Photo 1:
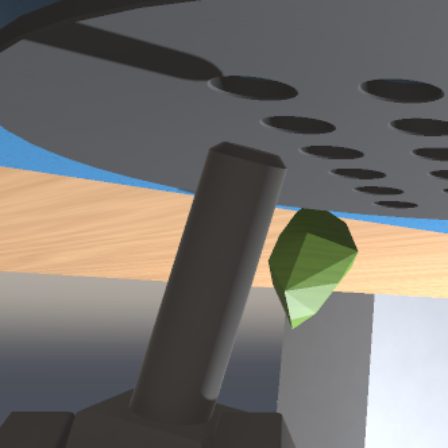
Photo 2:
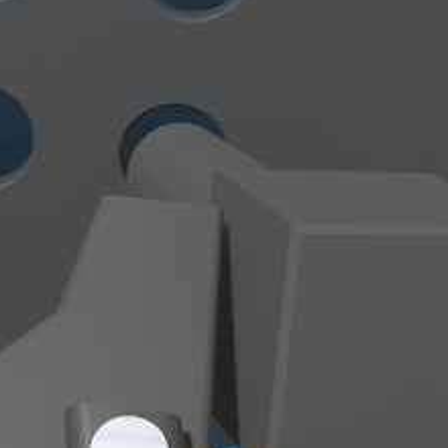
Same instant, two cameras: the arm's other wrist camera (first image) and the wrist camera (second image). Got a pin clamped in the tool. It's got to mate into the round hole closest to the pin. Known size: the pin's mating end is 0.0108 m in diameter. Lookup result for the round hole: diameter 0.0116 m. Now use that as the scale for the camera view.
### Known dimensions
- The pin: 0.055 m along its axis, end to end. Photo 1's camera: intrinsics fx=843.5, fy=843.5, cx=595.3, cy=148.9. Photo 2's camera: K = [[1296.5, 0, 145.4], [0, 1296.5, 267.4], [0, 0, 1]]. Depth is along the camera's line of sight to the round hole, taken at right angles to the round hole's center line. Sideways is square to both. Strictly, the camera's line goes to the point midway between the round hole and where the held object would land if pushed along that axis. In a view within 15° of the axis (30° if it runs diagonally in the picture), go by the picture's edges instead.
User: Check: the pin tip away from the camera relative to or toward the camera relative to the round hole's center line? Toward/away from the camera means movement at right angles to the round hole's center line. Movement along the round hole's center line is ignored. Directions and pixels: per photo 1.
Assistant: Away
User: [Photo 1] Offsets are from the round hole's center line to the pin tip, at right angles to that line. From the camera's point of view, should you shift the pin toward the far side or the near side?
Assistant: The near side
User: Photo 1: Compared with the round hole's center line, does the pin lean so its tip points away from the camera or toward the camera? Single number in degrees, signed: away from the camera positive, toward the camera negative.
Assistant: -14
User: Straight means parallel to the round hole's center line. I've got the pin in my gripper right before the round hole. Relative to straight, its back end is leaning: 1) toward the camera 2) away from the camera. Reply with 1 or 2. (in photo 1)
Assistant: 2
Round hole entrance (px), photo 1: (253,88)
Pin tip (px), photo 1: (251,148)
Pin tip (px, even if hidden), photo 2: (174,172)
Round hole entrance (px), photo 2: (174,157)
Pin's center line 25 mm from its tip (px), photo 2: (252,234)
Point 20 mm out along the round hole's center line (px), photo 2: (172,229)
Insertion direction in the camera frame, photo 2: [0.03, -0.42, 0.91]
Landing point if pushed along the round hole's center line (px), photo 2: (174,144)
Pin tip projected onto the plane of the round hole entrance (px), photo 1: (257,91)
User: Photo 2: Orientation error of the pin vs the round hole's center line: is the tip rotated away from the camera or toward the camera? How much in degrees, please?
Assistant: 8° away
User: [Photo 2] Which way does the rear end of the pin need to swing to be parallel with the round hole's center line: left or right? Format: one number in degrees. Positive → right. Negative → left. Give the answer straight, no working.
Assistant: -16
